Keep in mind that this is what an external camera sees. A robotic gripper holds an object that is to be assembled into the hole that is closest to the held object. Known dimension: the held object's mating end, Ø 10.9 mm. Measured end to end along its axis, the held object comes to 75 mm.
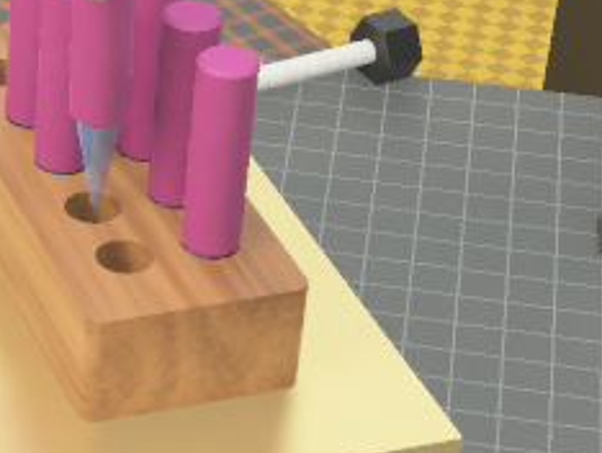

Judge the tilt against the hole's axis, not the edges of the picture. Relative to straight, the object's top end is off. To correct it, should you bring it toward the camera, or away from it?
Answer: away
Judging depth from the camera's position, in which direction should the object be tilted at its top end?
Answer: Away from the camera's position
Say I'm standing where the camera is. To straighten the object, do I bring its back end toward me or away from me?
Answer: Away
